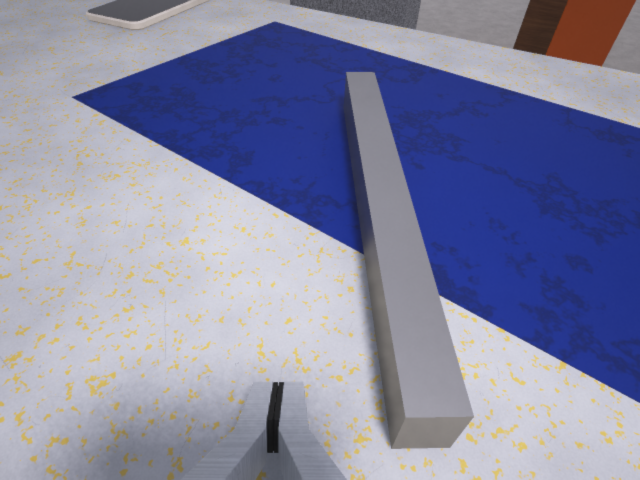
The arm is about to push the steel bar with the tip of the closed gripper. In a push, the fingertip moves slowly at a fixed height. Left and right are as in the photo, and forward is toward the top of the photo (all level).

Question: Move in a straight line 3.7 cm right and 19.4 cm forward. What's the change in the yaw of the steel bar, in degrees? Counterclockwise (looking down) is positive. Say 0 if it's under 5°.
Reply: 0
